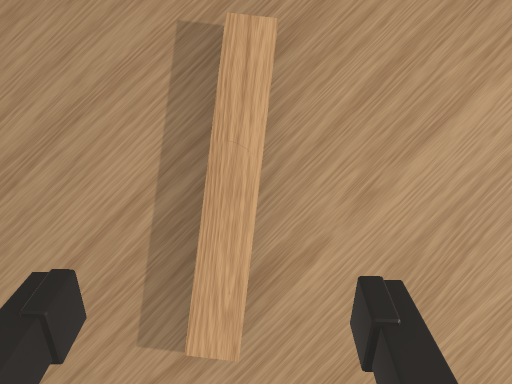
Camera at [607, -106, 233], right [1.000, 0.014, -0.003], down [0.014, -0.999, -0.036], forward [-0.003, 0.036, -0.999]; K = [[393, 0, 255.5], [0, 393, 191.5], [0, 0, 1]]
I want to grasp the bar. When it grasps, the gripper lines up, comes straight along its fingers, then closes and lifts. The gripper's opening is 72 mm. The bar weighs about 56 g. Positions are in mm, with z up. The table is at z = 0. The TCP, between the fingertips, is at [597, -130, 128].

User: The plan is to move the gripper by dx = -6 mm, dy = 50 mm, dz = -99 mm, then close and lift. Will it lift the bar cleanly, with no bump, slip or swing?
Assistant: No

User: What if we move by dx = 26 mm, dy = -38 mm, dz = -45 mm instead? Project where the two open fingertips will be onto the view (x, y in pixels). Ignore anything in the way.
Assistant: [200, 369] and [391, 373]

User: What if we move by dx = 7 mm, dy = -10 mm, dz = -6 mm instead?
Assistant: [114, 324] and [371, 329]

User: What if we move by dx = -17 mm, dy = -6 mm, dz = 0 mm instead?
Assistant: [16, 316] and [287, 323]
